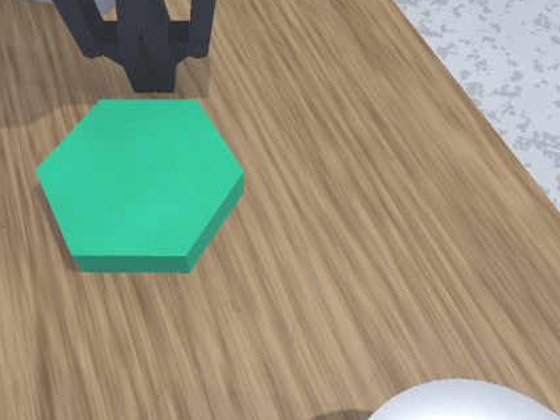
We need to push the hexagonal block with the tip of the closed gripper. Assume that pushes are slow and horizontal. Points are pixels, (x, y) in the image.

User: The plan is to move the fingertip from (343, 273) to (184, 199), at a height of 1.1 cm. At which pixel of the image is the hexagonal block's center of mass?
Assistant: (142, 181)

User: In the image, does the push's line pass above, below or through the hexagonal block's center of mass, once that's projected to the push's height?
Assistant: Through it

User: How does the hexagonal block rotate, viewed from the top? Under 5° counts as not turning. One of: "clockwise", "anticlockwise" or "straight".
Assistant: straight
